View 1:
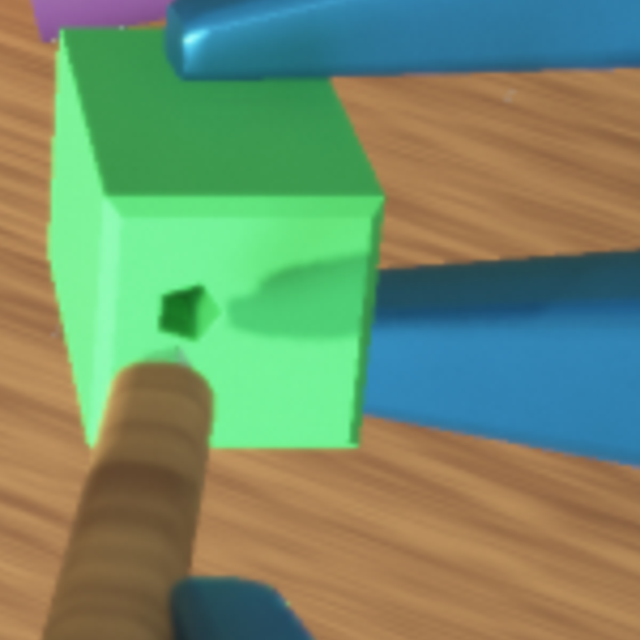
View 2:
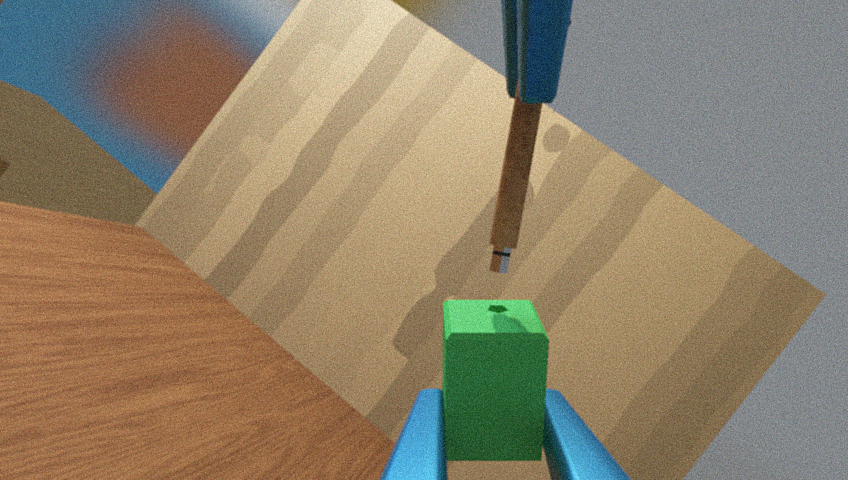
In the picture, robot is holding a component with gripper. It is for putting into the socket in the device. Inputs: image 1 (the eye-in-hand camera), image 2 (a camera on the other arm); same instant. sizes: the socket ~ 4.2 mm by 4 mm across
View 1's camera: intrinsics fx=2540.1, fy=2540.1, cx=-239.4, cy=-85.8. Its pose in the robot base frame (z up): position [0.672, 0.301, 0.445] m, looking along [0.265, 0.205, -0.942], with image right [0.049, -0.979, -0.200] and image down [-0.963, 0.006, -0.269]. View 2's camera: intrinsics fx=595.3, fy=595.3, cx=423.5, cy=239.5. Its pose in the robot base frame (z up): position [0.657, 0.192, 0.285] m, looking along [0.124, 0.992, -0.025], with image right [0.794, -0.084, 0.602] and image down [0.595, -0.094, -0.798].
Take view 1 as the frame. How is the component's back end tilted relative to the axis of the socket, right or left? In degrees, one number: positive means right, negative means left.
-10
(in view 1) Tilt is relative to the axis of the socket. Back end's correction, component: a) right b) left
a
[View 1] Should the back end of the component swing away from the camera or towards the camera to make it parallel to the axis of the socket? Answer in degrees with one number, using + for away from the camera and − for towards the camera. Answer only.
14
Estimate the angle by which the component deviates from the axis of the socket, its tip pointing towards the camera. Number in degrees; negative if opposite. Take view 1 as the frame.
-14
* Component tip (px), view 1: (168, 371)
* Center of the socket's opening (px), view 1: (189, 313)
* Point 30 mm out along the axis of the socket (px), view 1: (277, 608)
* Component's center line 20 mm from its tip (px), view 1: (138, 509)
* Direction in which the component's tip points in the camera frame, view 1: [0.23, -0.20, 0.95]
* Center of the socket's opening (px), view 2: (497, 308)
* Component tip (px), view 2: (497, 272)
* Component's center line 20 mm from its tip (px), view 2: (515, 173)
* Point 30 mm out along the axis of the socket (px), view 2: (503, 158)
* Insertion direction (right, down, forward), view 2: [0.00, 0.96, 0.28]
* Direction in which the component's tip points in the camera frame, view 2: [-0.17, 0.98, 0.05]
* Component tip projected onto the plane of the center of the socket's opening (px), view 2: (496, 304)
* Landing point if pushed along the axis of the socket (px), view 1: (152, 312)
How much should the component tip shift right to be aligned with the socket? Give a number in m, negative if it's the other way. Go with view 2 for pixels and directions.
0.0003
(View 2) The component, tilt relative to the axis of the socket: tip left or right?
Left
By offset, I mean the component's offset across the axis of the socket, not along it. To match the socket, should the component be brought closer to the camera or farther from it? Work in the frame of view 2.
Closer
